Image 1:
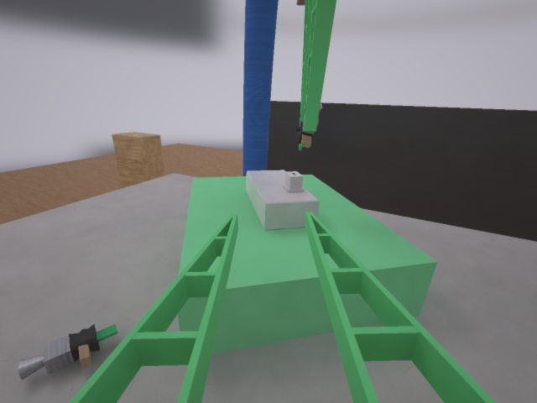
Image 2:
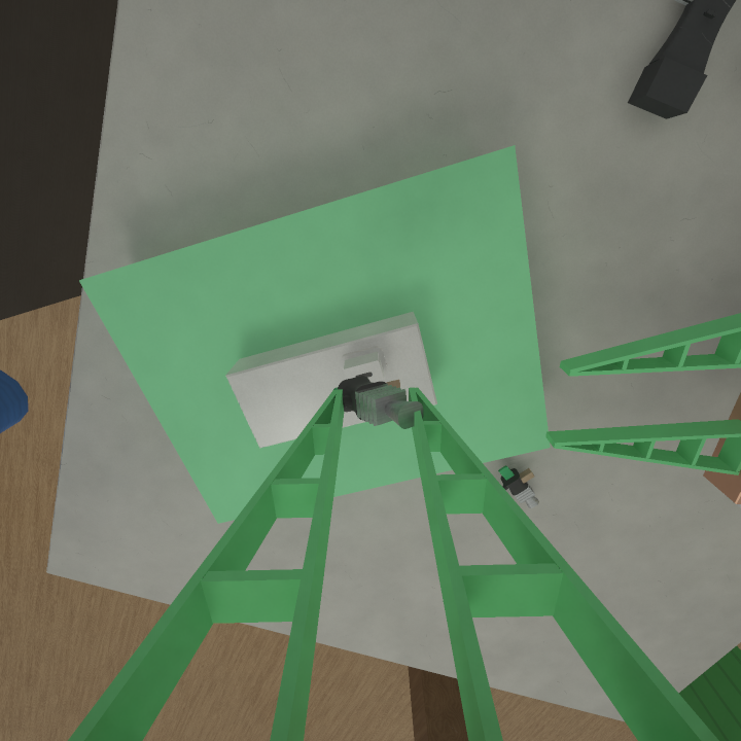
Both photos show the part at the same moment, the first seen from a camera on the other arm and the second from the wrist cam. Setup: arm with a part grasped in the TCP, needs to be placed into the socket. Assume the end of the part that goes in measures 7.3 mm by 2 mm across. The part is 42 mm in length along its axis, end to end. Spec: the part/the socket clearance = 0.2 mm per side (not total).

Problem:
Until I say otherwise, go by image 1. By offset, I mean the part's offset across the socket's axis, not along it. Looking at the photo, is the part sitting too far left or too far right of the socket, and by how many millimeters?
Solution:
Too far right, 3.2 mm
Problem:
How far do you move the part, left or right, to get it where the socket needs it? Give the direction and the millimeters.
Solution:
3.2 mm left
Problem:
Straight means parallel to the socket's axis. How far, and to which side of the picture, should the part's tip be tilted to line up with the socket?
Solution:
13° to the right
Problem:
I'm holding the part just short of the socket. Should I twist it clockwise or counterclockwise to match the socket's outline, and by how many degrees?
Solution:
Counterclockwise, 14 degrees.
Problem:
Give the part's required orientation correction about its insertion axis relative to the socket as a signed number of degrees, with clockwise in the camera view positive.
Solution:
-14°
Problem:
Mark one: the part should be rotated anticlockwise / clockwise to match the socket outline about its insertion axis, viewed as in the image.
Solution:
anticlockwise
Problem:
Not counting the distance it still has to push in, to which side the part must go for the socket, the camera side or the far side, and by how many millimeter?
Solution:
To the camera side, 8.6 mm.
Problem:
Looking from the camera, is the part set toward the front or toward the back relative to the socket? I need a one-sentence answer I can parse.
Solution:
It is set toward the back.
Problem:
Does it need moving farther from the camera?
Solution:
No.
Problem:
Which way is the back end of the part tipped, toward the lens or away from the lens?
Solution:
Toward the lens
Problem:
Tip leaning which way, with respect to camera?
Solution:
Away from the camera.
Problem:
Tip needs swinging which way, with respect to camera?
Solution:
Toward the camera.
